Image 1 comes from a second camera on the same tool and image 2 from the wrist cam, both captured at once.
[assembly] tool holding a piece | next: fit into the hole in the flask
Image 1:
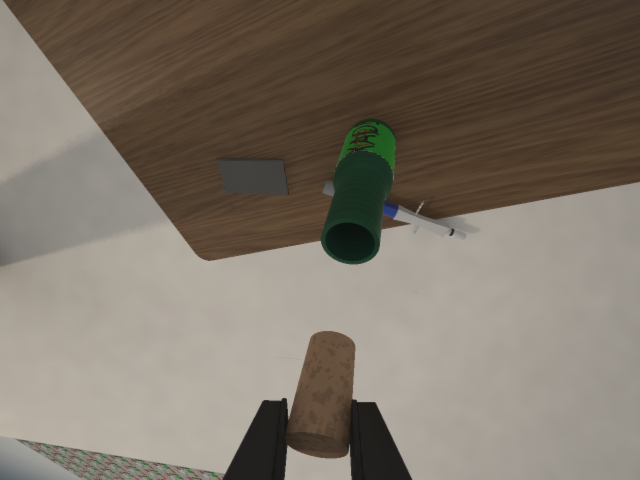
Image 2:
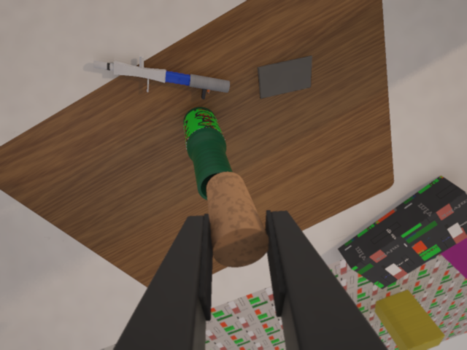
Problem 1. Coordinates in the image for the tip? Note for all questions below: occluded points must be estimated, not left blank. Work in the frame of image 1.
[332, 344]

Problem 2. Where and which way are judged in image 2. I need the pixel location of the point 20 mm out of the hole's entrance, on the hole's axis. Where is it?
[225, 217]

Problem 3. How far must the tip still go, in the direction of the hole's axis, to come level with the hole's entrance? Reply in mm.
24.1 mm

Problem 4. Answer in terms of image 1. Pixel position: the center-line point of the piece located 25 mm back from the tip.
[317, 438]

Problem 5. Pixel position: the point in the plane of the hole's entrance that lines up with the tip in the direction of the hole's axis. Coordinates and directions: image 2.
[214, 152]

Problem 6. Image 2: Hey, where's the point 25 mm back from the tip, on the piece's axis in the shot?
[240, 243]

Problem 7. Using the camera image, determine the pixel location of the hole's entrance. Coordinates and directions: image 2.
[217, 186]

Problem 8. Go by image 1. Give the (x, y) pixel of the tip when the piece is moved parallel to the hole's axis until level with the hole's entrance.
[344, 283]

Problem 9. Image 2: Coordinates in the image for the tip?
[225, 187]

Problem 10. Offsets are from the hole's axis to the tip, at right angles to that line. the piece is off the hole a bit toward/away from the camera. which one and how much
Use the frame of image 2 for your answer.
toward, 18.0 mm

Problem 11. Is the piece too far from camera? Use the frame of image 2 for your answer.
No

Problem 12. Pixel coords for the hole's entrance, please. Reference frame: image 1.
[349, 242]

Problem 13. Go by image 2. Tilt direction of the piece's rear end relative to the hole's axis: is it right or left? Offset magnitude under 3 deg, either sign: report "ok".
ok

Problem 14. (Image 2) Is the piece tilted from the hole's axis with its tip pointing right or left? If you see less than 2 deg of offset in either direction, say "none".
none

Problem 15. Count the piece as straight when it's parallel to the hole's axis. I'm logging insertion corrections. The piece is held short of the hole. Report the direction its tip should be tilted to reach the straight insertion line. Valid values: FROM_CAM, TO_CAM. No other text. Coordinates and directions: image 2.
TO_CAM

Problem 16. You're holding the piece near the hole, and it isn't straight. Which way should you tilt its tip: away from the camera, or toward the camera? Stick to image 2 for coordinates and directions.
toward
